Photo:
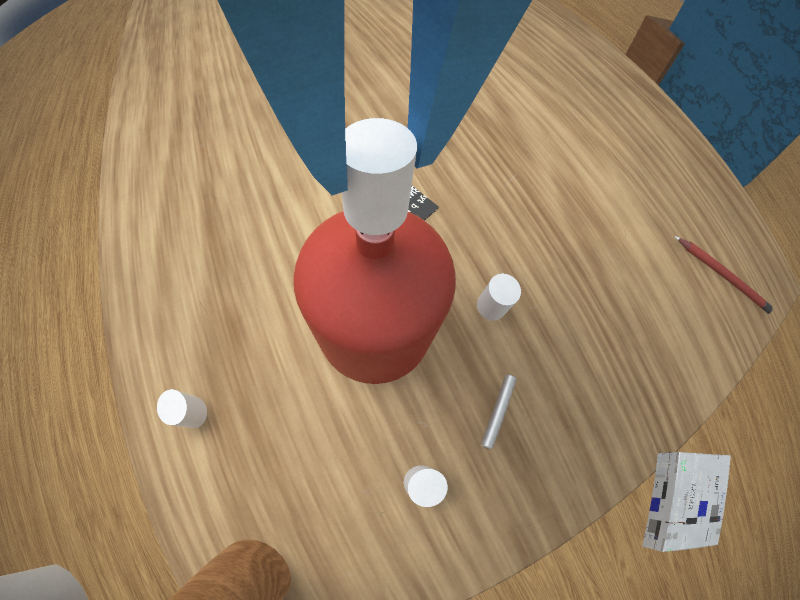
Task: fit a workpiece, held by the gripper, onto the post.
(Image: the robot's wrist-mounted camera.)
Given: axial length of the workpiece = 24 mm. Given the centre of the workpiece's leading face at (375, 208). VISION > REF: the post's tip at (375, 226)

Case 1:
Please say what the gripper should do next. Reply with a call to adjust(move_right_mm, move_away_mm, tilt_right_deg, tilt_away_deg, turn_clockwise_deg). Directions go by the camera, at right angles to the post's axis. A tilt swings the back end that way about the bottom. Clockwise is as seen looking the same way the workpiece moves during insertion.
adjust(-0.1, 0.2, 0, 0, 0)
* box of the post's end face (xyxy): [355, 209, 395, 243]
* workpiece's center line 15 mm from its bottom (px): (376, 171)
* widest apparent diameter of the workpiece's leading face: 64 px
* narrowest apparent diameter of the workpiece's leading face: 52 px
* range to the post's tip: 10.9 cm
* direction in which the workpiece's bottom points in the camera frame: [-0.05, 0.36, 0.93]
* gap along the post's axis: 0.0092 m
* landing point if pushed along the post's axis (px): (375, 226)
